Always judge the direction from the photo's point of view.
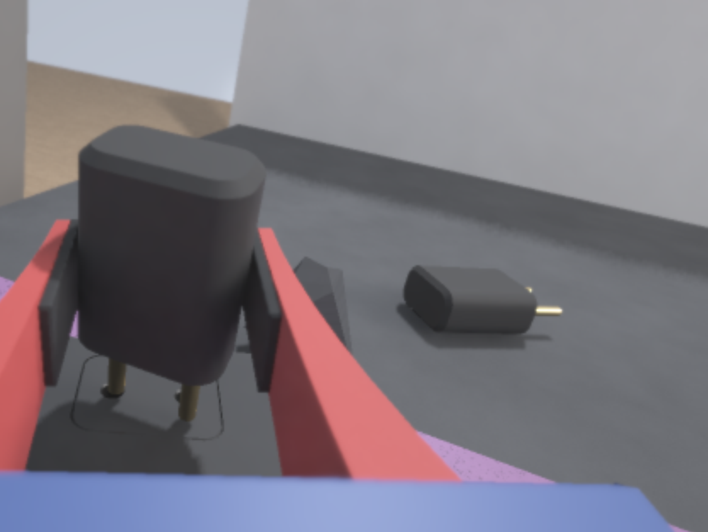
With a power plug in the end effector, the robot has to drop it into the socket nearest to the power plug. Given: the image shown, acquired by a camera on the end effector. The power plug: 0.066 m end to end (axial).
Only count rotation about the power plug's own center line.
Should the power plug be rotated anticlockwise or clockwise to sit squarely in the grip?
anticlockwise

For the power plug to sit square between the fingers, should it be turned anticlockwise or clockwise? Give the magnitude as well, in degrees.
anticlockwise, 22°
